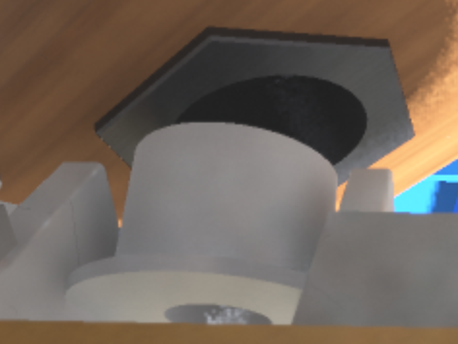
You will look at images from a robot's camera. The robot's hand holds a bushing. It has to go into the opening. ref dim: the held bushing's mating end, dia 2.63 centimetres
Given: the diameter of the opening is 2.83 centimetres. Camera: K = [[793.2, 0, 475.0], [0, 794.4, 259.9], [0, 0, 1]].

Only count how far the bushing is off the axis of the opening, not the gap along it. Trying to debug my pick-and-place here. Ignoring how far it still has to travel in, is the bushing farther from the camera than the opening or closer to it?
Closer

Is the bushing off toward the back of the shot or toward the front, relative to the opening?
Toward the front

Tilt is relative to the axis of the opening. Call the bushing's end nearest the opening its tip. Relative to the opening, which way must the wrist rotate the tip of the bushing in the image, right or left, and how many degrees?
Left, 17 degrees

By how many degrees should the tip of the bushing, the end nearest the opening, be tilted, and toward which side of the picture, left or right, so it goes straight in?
17° to the left

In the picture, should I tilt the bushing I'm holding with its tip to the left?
Yes

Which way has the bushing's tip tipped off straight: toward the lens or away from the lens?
Toward the lens, by 3°.

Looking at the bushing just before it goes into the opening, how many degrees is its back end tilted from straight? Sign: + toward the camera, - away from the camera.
-3°

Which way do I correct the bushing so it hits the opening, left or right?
right

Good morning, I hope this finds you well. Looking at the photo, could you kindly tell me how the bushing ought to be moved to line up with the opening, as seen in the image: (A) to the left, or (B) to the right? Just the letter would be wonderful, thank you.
B
